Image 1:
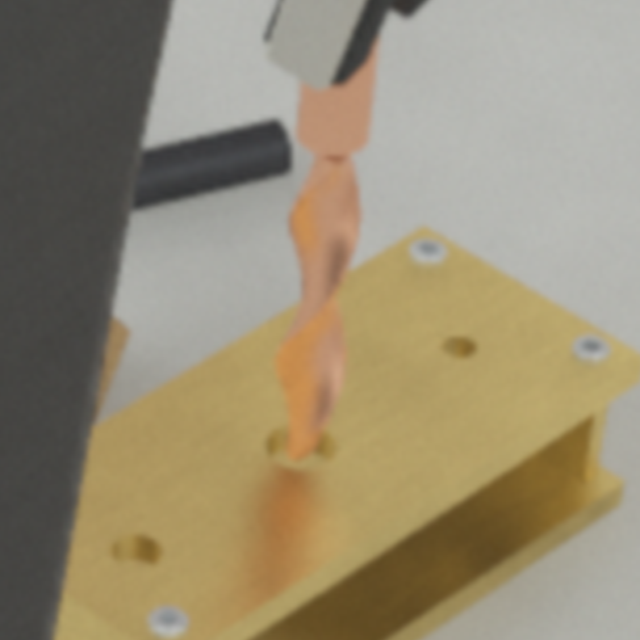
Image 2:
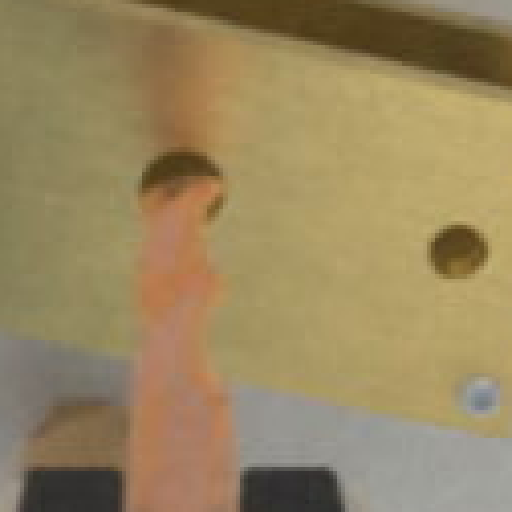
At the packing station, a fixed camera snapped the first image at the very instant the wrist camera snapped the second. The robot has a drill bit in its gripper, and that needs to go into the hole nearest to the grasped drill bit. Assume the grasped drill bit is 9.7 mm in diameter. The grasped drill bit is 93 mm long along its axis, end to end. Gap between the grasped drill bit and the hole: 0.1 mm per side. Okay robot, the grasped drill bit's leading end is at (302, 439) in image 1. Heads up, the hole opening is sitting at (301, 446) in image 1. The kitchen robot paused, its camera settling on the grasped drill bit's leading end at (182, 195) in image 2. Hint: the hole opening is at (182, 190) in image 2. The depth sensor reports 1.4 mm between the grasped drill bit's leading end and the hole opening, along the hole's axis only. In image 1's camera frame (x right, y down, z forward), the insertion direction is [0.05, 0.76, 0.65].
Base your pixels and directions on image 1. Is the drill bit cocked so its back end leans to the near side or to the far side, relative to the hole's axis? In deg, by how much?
0 deg
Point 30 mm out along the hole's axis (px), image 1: (318, 277)
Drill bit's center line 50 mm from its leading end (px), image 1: (331, 149)
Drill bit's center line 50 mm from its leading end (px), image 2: (181, 416)
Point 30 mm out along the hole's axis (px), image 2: (182, 311)
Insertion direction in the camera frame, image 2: [-0.01, -0.43, 0.90]
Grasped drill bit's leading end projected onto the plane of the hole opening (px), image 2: (182, 190)
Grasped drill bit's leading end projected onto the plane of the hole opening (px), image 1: (302, 446)
